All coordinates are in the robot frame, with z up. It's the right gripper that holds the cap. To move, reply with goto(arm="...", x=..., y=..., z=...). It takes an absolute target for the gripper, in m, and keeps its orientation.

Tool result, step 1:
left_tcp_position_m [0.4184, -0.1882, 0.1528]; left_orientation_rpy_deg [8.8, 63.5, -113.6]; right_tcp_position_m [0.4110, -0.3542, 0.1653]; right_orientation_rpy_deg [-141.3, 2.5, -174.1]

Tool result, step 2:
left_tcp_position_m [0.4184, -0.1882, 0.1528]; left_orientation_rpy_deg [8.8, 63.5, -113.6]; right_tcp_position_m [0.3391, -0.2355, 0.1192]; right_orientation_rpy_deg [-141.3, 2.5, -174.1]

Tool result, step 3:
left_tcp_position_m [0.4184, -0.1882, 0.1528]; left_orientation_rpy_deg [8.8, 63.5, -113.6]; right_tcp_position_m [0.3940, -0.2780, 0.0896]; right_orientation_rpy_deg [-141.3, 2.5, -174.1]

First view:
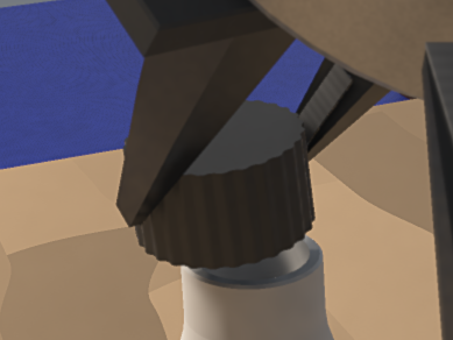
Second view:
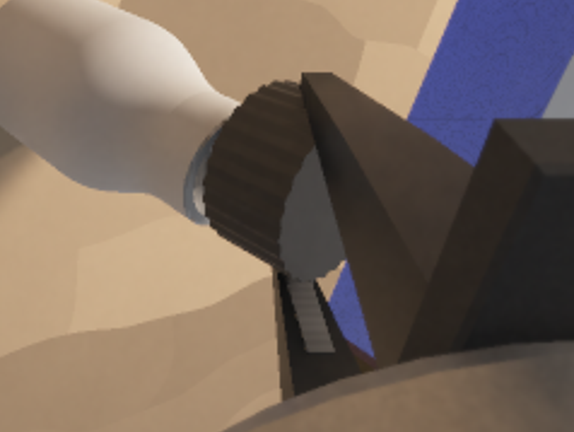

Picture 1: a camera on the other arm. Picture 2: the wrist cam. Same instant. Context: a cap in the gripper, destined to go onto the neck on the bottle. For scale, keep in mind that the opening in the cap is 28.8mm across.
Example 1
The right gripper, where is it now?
[0.3940, -0.2780, 0.0896]
